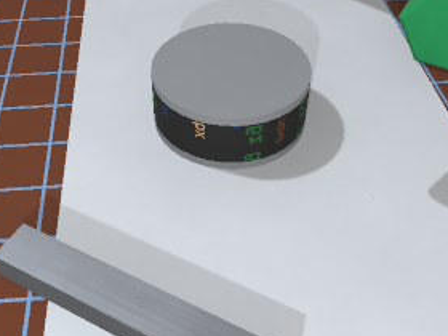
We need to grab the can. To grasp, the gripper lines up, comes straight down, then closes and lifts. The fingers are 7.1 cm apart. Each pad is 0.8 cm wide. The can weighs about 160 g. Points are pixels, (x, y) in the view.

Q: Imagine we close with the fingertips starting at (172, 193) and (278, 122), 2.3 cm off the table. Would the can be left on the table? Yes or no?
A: Yes
